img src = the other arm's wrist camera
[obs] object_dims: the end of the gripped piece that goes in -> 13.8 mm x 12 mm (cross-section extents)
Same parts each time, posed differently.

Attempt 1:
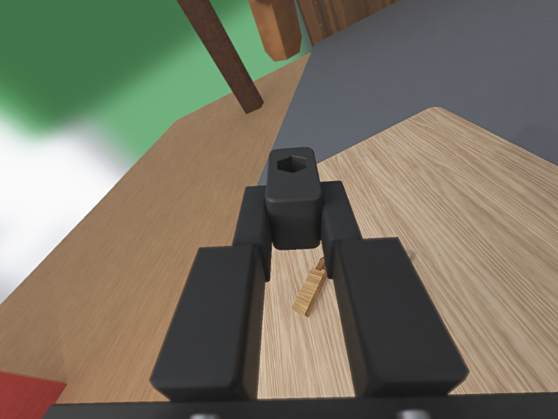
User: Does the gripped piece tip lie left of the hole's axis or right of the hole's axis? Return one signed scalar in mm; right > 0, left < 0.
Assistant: 0.2
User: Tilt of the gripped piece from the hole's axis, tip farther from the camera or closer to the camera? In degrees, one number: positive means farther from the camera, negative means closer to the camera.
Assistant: 7.9
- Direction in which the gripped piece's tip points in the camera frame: [0.31, 0.62, 0.72]

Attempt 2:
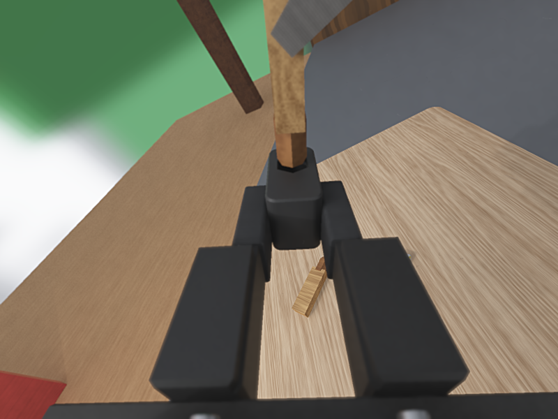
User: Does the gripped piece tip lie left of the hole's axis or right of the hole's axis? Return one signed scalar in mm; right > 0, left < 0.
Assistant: 0.0
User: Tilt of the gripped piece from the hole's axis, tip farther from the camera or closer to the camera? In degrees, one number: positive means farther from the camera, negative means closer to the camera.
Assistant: 0.0
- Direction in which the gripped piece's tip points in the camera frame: [0.07, 0.75, 0.66]

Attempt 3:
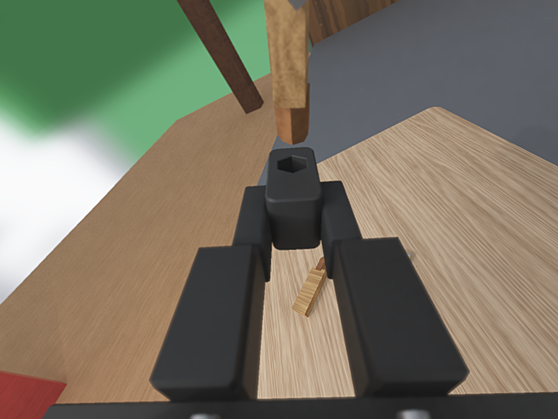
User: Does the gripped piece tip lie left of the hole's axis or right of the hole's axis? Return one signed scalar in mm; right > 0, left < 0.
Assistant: 1.2
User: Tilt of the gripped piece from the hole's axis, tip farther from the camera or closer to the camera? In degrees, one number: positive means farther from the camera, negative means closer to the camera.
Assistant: 6.3
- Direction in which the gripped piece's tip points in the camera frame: [0.06, 0.67, 0.74]

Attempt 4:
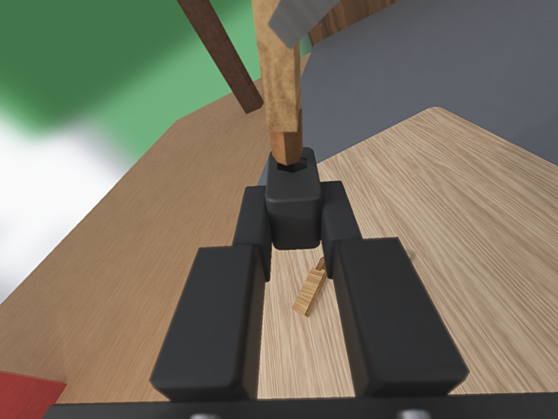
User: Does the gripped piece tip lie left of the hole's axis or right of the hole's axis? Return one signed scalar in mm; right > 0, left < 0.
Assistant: -1.6
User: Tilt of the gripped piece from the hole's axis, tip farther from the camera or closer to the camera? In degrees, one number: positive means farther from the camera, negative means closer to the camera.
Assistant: 2.4
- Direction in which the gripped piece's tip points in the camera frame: [0.07, 0.72, 0.69]

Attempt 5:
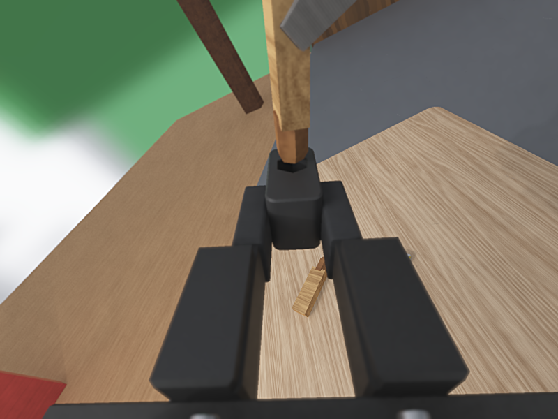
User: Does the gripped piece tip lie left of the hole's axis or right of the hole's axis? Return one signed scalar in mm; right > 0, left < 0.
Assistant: 0.3
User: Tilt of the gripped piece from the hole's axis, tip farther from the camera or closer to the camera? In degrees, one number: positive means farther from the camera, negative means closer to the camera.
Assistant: 2.3
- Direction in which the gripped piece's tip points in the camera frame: [0.07, 0.72, 0.69]

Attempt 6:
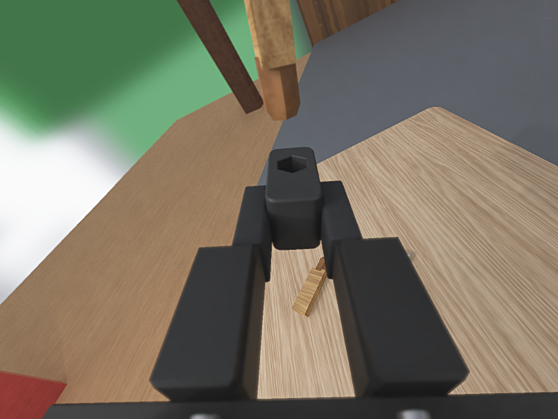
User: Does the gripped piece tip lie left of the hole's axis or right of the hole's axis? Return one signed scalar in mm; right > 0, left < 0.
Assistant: -2.1
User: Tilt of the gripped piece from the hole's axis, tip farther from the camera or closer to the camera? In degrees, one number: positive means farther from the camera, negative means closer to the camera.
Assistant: -4.6
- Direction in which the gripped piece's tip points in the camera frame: [0.17, 0.79, 0.59]

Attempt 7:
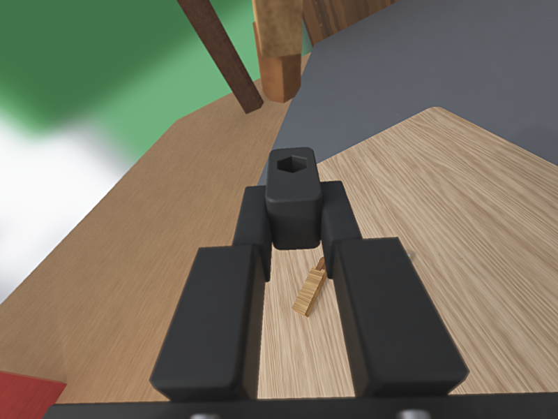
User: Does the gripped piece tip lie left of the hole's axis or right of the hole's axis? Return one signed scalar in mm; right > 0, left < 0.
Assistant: -2.5
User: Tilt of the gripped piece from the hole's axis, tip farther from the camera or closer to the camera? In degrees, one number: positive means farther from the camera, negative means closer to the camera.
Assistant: 19.3
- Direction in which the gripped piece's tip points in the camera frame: [0.06, 0.49, 0.87]

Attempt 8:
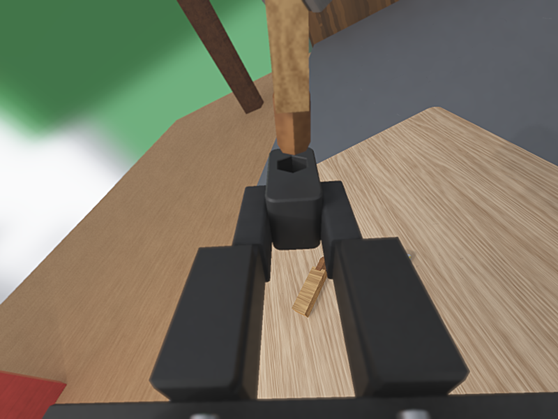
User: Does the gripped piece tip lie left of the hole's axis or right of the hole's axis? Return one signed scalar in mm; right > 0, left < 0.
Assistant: 1.1
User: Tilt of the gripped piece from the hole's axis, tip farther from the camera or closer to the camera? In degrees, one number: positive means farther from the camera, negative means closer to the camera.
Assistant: -0.9
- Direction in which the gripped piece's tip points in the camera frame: [0.08, 0.76, 0.64]
